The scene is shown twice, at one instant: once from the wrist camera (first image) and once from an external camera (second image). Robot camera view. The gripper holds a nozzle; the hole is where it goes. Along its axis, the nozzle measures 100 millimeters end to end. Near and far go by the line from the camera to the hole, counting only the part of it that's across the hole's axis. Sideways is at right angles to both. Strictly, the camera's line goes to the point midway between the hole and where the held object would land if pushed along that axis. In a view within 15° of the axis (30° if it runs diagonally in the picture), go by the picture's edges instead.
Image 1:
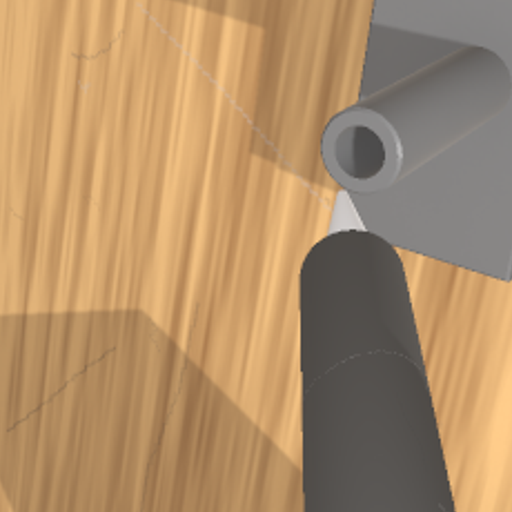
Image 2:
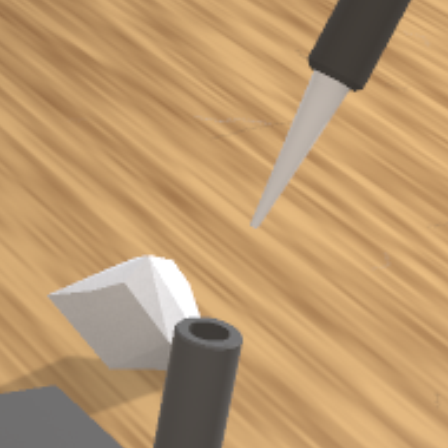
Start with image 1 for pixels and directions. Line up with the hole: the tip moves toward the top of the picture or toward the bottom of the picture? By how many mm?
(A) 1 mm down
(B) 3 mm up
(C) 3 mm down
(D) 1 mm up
B
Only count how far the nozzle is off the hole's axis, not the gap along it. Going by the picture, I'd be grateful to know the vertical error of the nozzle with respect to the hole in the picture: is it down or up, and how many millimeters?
Down, 3 mm
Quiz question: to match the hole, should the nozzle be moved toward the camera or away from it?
Away from it
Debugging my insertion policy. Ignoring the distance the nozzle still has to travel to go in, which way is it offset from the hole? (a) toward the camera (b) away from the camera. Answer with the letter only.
a
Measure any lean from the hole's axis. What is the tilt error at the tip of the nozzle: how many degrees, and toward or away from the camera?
23° away from the camera
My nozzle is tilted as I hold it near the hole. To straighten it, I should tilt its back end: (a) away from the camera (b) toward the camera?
a
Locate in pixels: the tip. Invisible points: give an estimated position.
(342, 195)
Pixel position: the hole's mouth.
(359, 152)
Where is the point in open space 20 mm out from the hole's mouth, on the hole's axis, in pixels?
(282, 197)
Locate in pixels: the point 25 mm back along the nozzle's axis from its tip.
(351, 275)
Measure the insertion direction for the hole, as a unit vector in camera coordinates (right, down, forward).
[0.45, -0.32, 0.83]
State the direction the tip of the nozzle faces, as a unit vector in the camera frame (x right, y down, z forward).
[0.00, -0.35, 0.94]
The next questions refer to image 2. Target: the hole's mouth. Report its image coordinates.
(209, 331)
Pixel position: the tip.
(253, 227)
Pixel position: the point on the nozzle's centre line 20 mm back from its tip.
(315, 110)
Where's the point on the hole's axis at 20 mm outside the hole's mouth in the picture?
(231, 212)
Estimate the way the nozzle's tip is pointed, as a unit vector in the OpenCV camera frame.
[-0.47, 0.88, 0.07]
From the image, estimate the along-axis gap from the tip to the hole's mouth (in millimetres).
17 mm
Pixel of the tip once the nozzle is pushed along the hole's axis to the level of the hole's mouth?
(234, 324)
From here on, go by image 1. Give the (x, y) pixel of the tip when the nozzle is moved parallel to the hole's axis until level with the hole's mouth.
(402, 157)
